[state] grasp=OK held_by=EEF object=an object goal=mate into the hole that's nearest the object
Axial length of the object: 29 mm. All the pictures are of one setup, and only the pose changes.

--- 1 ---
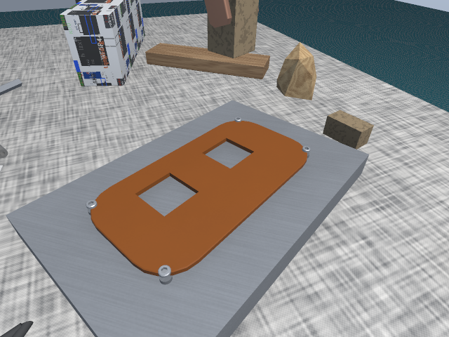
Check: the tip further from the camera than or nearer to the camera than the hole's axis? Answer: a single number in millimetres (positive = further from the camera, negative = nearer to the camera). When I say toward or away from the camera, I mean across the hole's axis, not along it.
0.0
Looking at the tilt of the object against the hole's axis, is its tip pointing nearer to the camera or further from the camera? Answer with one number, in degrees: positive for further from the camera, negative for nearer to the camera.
0
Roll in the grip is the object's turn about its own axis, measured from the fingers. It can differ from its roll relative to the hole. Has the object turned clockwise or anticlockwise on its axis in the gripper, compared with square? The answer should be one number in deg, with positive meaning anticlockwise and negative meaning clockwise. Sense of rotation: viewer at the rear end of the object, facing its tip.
0
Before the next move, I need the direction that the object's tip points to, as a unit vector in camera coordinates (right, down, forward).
[-0.02, 0.78, 0.63]

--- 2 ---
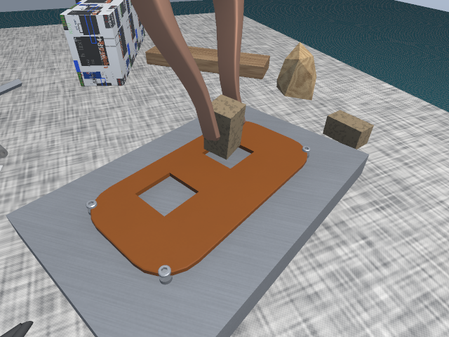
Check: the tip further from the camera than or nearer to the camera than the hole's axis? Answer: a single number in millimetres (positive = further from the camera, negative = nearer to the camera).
+0.9
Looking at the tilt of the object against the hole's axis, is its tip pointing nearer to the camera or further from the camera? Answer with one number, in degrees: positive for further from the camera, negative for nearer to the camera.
+7
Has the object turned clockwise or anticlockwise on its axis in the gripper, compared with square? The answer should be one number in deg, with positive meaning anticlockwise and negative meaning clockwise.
+11
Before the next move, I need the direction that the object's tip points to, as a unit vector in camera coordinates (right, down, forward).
[-0.07, 0.69, 0.72]

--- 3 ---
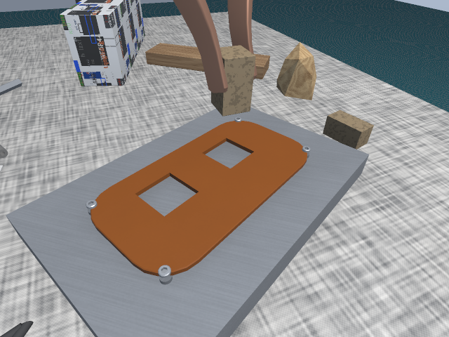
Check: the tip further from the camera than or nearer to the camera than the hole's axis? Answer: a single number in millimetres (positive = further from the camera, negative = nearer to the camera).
+0.3
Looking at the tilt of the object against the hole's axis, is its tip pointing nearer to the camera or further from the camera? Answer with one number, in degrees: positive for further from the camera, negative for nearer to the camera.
+1
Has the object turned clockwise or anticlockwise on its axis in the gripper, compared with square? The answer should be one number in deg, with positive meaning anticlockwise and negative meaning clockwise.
-25
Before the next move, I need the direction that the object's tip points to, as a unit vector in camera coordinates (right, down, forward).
[-0.04, 0.77, 0.64]

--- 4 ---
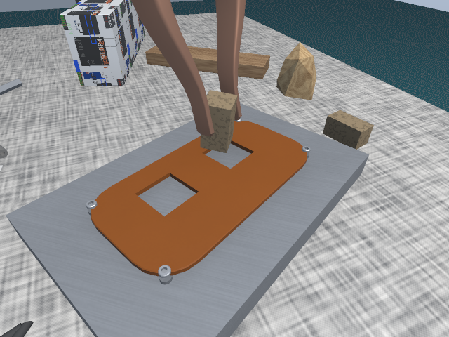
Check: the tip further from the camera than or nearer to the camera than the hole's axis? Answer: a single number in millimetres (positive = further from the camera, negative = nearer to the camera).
+3.3
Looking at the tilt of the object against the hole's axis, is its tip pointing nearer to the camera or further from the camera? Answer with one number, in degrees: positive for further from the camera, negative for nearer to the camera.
+4
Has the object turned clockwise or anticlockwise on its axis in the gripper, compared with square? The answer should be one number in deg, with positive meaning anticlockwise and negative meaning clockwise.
+27
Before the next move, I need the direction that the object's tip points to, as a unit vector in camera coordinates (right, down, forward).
[-0.08, 0.73, 0.68]

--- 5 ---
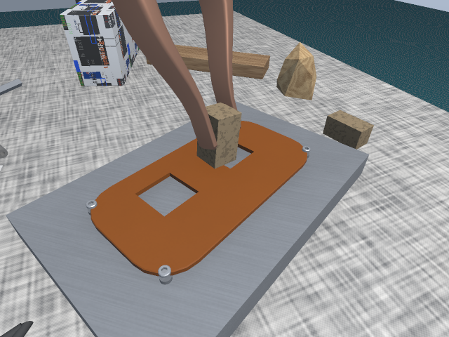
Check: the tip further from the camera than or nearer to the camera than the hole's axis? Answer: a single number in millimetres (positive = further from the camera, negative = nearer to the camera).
-9.2
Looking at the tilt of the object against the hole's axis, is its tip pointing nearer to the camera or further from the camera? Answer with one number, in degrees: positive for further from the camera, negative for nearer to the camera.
-4
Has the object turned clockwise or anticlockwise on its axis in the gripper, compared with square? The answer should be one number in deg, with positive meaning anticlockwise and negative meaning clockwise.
-12
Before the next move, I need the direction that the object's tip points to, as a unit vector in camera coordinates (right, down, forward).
[-0.08, 0.82, 0.57]

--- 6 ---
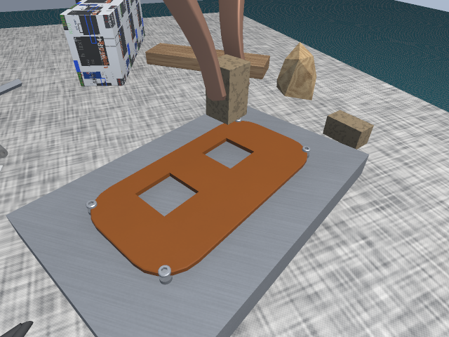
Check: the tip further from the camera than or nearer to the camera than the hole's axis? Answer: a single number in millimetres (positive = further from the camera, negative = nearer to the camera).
+1.3
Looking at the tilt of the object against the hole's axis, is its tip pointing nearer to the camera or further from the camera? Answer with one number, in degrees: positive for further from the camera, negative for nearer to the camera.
0
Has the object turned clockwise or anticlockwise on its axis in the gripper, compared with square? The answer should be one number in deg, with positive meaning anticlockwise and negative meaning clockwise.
0
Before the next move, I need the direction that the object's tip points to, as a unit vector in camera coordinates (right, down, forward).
[-0.02, 0.78, 0.63]

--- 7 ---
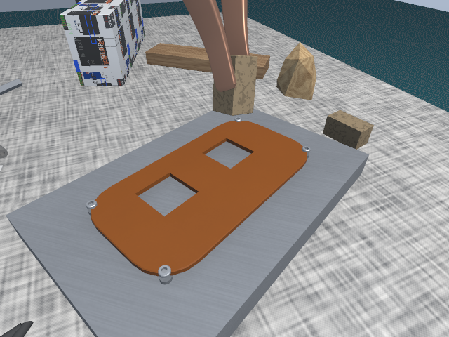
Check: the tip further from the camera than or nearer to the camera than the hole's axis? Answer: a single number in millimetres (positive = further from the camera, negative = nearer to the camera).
+2.4
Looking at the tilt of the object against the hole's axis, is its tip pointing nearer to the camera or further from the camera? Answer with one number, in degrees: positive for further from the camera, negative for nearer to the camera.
-17
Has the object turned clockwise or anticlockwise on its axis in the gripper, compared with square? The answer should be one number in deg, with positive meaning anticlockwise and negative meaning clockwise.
-18
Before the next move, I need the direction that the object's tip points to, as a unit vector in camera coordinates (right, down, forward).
[-0.05, 0.93, 0.37]

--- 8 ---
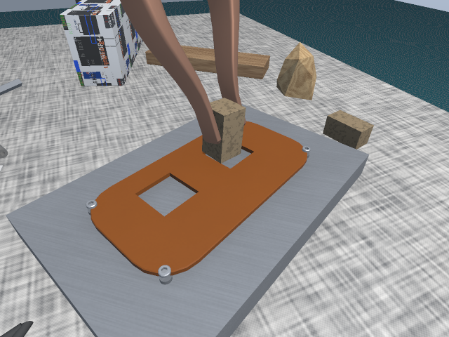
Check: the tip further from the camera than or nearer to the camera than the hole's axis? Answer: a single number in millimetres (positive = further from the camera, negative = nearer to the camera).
-5.0
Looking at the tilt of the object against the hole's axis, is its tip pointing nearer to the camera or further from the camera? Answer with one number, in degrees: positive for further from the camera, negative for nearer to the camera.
-3
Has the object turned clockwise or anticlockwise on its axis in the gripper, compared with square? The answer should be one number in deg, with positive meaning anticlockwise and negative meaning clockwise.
-5
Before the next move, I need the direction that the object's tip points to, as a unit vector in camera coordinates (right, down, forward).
[-0.06, 0.81, 0.59]
